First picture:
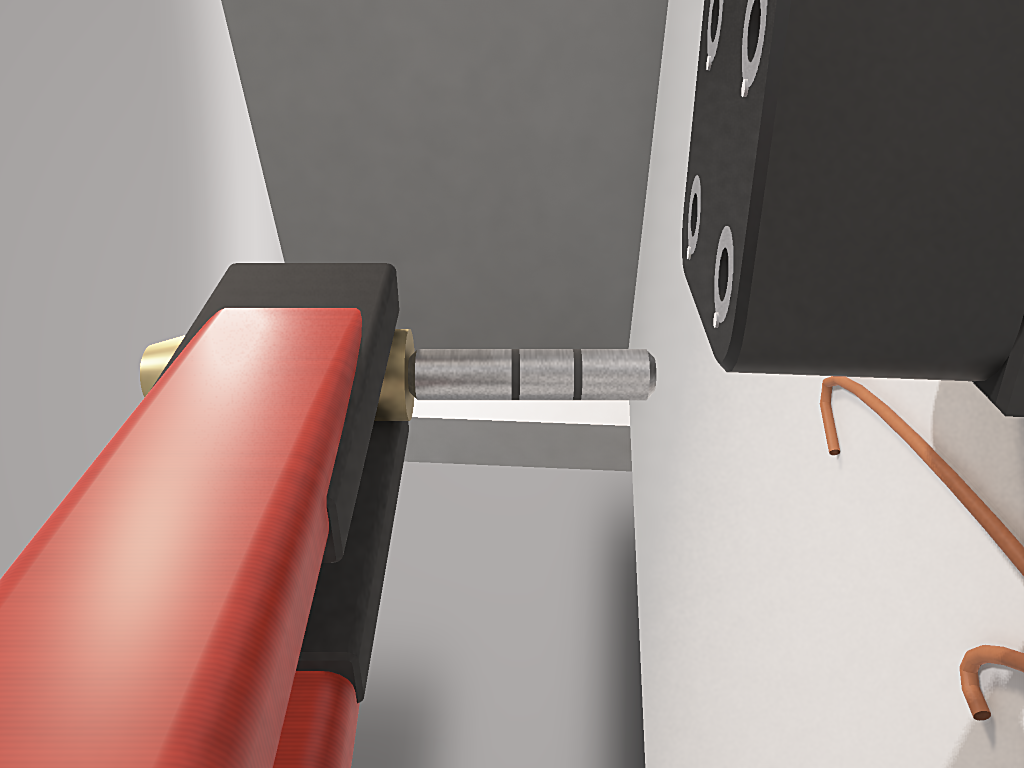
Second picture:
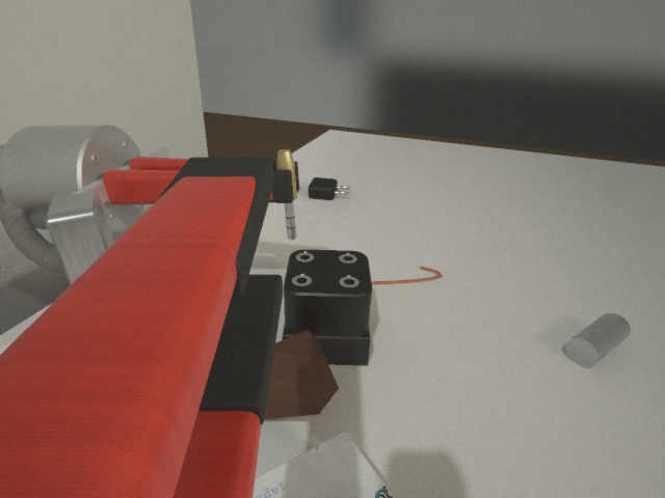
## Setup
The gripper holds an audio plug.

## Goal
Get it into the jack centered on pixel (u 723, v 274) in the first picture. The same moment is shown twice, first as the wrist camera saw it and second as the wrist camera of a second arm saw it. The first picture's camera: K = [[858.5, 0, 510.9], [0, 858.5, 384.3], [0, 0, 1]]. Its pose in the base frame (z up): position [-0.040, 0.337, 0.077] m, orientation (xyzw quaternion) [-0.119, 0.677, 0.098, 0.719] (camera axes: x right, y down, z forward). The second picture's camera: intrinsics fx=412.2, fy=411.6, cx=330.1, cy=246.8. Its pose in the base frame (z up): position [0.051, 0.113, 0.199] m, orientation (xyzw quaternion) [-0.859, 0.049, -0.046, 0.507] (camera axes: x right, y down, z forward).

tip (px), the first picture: (653, 374)
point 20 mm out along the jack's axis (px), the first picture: (566, 269)
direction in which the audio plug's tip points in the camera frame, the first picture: [1.00, 0.00, 0.00]
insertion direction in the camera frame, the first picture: [1.00, 0.04, -0.05]
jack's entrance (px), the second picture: (304, 257)
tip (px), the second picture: (292, 238)
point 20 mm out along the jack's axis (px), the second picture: (304, 231)
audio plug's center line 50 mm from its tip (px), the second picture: (285, 168)
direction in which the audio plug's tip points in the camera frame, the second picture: [0.04, 0.88, 0.47]
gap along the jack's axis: 8.9 mm
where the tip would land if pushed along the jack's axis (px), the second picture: (292, 249)
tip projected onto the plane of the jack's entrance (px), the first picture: (726, 377)
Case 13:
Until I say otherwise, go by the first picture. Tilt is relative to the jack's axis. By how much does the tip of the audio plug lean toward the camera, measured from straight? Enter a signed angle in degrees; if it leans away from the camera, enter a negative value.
-3°
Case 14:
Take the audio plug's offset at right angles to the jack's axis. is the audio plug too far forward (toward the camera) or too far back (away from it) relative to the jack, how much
too far forward, 5.2 mm
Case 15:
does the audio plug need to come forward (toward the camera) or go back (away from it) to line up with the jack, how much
back, 5.2 mm
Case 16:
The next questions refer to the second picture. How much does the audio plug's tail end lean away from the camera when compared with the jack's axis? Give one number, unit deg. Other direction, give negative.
+1
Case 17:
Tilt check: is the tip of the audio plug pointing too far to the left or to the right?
right
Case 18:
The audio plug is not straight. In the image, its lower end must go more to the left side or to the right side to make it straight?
left
